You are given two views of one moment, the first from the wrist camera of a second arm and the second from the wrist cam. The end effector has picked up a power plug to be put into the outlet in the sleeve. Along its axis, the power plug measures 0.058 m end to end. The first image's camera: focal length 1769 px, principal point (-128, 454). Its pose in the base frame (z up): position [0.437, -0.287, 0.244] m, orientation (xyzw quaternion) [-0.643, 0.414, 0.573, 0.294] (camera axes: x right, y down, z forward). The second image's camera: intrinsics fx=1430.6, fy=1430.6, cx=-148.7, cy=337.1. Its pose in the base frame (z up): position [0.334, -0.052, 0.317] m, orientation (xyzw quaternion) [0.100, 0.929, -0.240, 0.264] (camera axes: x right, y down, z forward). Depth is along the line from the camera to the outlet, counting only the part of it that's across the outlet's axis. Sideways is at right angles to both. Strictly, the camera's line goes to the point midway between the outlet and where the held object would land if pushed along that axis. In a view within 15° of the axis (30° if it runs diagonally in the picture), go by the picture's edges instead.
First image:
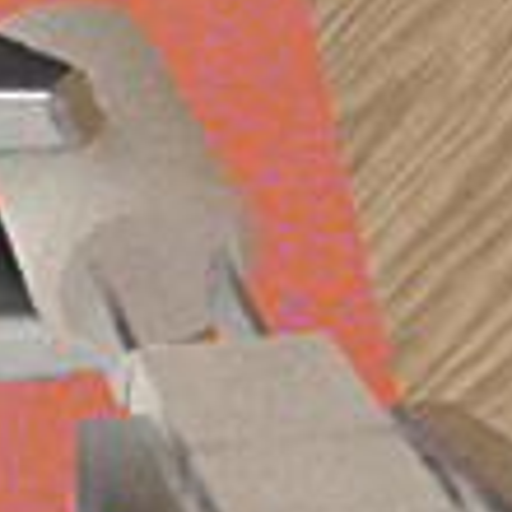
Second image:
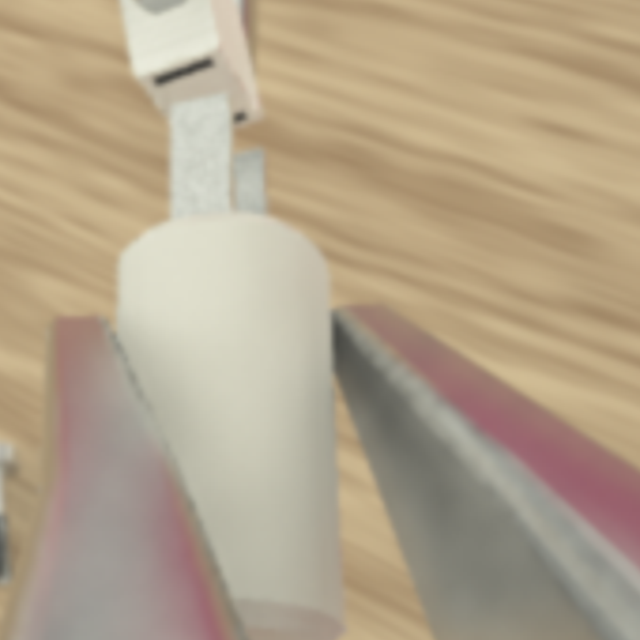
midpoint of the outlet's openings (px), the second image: (201, 98)
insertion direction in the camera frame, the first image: [0.12, 0.52, -0.85]
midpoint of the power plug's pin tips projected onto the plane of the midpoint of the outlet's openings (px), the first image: (212, 401)
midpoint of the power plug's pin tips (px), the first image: (196, 374)
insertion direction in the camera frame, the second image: [-0.07, -0.90, 0.43]
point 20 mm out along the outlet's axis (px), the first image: (166, 287)
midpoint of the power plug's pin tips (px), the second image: (220, 128)
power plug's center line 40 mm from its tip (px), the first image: (89, 152)
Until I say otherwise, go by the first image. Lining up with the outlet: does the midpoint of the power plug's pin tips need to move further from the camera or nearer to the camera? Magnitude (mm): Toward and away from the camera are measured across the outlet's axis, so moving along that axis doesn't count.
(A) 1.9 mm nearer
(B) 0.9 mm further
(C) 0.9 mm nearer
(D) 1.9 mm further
C
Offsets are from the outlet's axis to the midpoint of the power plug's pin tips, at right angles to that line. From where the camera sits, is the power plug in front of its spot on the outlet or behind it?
behind
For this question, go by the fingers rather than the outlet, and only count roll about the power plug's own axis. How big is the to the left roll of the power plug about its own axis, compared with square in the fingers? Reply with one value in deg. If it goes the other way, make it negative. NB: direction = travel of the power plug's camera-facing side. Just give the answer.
-29
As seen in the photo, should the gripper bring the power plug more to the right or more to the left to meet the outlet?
It should bring it more to the right.
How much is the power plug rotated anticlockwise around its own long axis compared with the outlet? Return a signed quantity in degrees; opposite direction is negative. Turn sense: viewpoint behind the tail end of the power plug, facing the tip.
1
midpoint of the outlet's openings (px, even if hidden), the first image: (224, 385)
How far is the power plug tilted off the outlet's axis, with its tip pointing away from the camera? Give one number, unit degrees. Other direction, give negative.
9
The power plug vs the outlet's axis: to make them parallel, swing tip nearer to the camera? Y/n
yes
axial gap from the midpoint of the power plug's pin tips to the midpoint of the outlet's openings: 5.1 mm
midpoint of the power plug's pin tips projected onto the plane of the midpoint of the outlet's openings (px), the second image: (212, 89)
